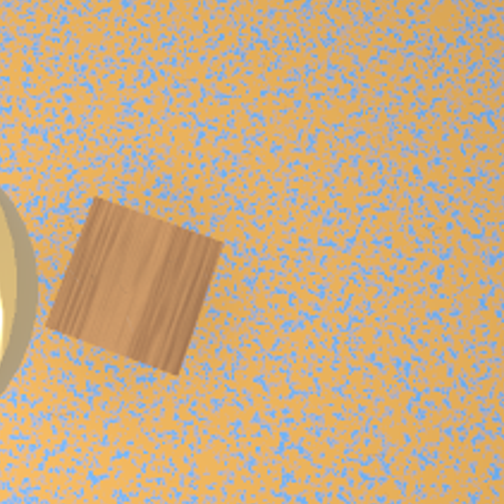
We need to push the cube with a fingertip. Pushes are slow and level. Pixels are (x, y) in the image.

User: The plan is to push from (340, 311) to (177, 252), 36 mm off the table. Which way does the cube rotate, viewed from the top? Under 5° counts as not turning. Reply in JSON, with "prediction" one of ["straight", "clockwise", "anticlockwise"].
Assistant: {"prediction": "anticlockwise"}
